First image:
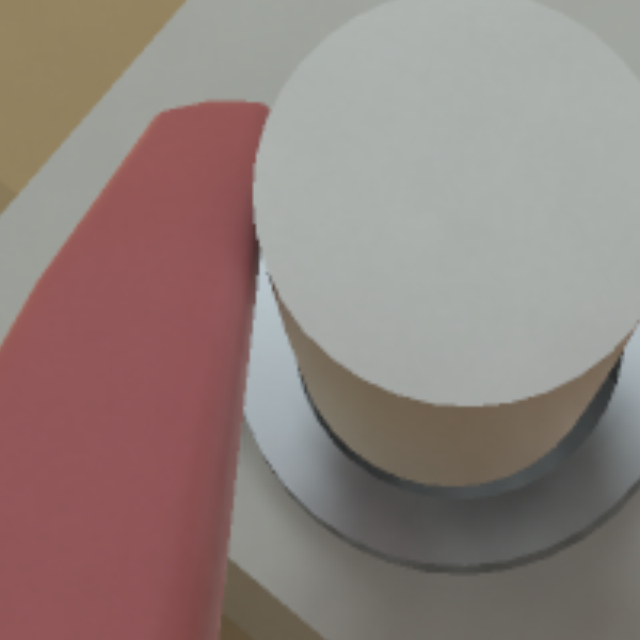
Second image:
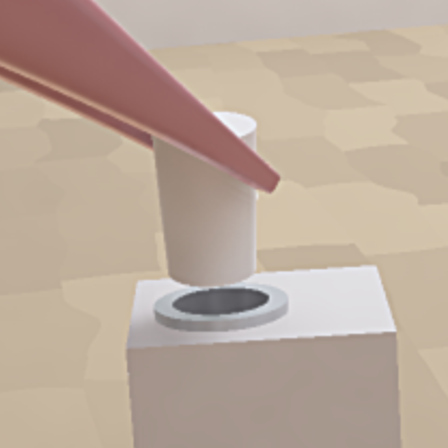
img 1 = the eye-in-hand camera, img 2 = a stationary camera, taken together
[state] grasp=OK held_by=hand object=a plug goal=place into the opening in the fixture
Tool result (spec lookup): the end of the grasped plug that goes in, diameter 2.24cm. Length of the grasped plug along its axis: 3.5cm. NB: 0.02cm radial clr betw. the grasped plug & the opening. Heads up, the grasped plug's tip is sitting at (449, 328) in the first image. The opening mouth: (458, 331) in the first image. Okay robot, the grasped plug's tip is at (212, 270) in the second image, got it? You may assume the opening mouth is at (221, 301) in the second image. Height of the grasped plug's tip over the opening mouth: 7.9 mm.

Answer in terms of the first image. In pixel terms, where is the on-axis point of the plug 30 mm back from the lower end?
(462, 213)
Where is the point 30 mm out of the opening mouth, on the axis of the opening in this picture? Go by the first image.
(422, 194)
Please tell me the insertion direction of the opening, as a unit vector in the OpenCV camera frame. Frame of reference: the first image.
[0.11, 0.48, 0.87]
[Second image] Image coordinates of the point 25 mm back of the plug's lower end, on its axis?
(206, 168)
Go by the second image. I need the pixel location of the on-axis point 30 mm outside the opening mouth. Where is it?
(212, 175)
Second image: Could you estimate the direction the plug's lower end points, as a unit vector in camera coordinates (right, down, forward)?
[0.05, 0.93, 0.38]
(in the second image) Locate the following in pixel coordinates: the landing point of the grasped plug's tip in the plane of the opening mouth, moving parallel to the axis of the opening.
(214, 302)
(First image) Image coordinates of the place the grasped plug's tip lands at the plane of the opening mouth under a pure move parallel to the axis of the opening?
(458, 360)
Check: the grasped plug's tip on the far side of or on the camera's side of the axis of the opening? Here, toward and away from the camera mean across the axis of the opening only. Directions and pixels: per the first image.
Camera's side
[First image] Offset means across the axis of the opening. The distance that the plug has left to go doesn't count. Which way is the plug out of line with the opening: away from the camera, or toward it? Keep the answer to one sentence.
It is out of line toward the camera.
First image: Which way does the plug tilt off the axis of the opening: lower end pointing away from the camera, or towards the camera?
Away
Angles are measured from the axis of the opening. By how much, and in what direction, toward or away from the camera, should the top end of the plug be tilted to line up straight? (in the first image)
5° away from the camera
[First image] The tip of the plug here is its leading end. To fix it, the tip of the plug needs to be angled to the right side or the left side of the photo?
It needs to be angled to the right side.
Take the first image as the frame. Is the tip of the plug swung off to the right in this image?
No.
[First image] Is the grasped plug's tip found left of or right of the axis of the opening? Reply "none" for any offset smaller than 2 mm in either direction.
none
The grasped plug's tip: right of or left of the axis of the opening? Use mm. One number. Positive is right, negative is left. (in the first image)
-1
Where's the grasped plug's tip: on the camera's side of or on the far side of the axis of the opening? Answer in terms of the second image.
Camera's side
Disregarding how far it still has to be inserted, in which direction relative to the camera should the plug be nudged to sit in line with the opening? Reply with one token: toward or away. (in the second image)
away
